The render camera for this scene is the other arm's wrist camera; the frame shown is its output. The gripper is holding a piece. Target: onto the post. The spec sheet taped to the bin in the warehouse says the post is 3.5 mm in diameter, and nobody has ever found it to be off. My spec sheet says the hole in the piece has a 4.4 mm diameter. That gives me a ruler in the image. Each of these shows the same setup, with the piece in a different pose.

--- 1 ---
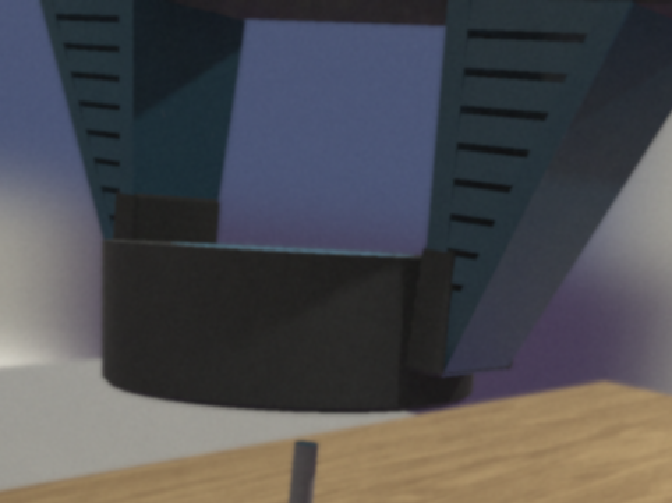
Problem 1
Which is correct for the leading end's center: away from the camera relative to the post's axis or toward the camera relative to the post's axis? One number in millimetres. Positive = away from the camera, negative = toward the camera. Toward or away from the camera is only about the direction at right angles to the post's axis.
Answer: 2.8
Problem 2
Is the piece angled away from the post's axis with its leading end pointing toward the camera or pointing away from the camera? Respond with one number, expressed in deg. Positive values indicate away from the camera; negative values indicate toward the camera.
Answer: -3
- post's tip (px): [306, 443]
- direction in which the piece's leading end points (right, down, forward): [-0.05, 0.97, 0.23]

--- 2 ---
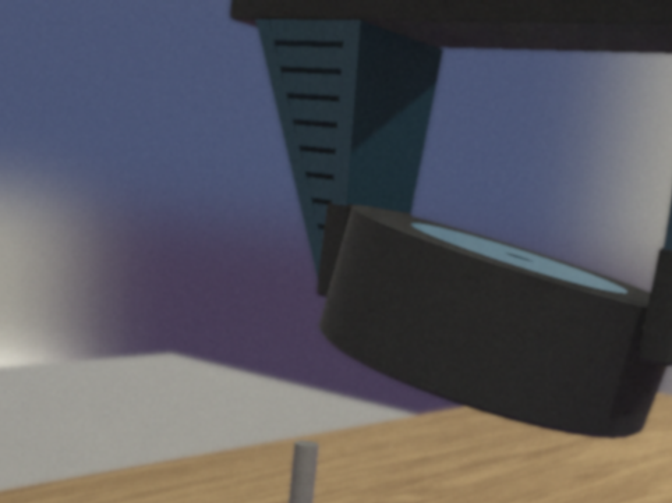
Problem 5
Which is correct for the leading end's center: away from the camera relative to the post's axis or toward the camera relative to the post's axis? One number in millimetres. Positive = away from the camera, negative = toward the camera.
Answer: 18.1
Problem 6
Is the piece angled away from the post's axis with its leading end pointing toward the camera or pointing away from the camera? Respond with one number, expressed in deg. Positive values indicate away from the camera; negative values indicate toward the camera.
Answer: 2
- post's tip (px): [306, 443]
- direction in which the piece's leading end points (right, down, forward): [-0.28, 0.91, 0.31]

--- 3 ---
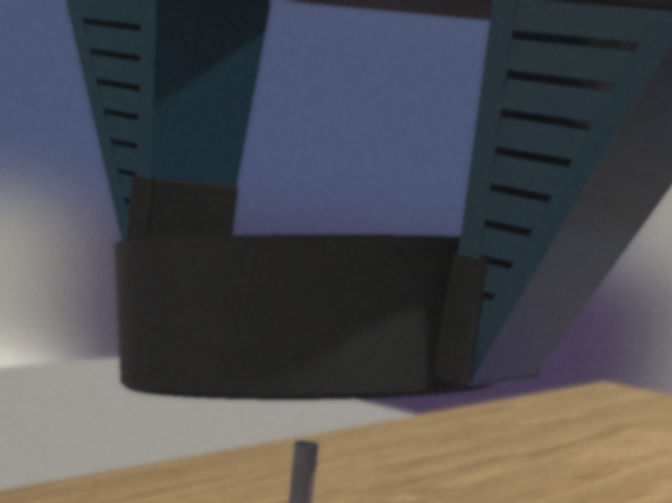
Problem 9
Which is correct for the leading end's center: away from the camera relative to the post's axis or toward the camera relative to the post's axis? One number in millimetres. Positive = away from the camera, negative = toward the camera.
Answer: -1.3
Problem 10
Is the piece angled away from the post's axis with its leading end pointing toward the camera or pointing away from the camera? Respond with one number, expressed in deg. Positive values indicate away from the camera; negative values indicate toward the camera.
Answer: -6
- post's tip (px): [306, 443]
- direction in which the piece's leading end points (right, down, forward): [0.01, 0.98, 0.18]

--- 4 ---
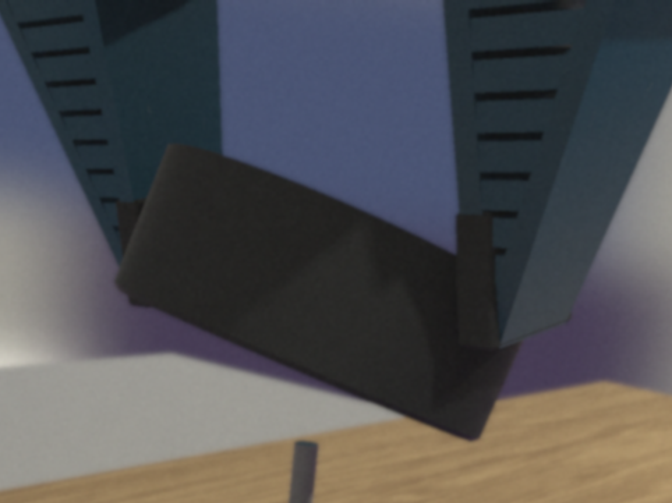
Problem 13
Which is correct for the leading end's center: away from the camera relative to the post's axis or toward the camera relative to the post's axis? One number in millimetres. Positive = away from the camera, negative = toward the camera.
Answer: -7.2
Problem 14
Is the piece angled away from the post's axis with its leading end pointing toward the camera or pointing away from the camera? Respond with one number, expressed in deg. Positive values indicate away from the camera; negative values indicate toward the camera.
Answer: -8
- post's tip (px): [306, 443]
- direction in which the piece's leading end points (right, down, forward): [-0.39, 0.91, 0.11]

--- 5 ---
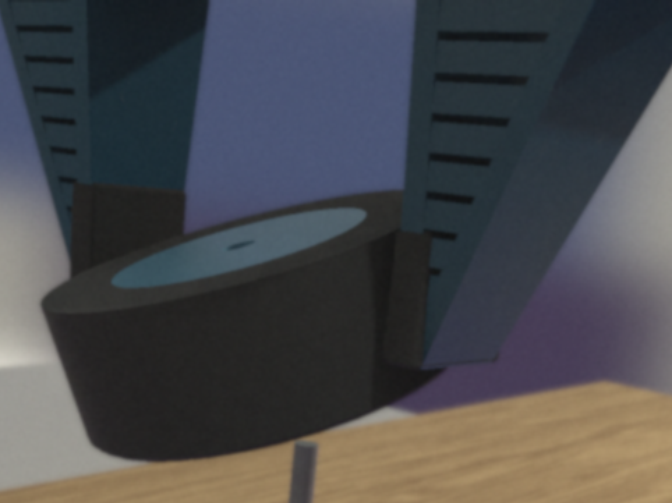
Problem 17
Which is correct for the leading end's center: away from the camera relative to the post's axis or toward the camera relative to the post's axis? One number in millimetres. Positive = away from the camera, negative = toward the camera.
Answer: -5.9
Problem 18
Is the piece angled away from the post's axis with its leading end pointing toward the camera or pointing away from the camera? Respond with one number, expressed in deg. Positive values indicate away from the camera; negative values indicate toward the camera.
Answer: 7
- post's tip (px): [306, 443]
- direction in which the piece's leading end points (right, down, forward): [0.24, 0.89, 0.38]

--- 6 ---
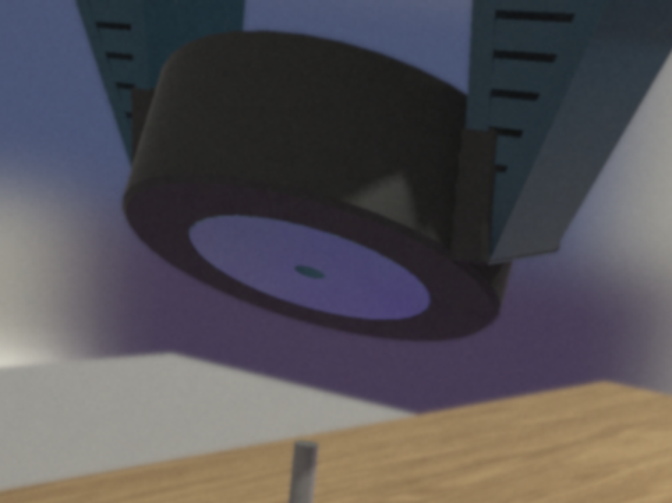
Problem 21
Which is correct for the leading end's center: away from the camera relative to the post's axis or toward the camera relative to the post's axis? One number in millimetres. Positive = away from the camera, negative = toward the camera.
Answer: -1.9
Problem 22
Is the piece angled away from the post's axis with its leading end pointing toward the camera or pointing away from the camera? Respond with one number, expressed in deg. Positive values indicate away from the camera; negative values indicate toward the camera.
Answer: -23
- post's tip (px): [306, 443]
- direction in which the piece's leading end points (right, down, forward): [-0.26, 0.96, -0.13]
